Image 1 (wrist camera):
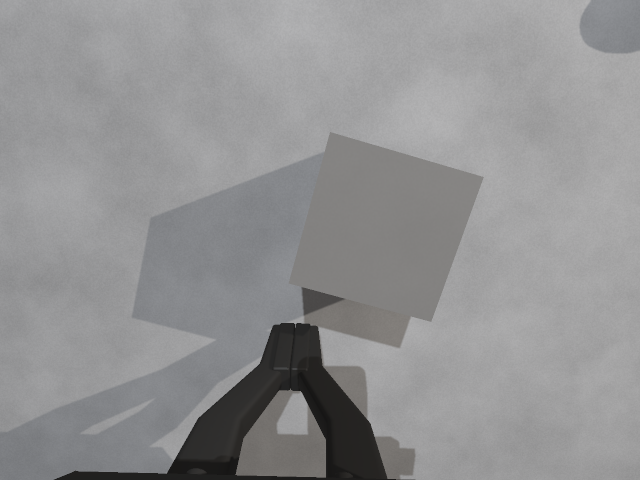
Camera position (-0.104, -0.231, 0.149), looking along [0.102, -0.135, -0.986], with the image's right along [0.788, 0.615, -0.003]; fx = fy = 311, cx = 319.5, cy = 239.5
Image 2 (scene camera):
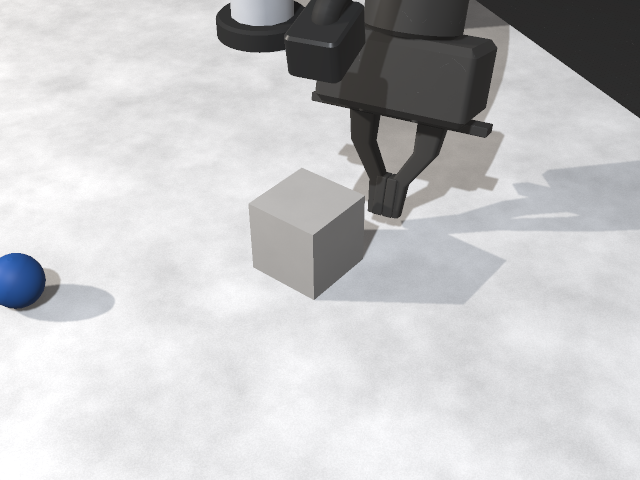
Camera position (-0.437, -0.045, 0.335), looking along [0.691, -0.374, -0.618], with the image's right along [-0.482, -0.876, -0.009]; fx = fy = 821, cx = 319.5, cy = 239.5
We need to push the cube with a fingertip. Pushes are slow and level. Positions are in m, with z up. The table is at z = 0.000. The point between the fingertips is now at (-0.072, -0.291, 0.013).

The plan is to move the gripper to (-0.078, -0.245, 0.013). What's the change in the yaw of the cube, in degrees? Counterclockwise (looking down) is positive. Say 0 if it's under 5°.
0

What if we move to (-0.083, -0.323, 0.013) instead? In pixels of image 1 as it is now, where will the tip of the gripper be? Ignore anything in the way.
(237, 368)

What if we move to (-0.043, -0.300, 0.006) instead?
(333, 372)

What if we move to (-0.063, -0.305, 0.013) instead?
(294, 364)

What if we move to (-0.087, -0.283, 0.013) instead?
(280, 301)
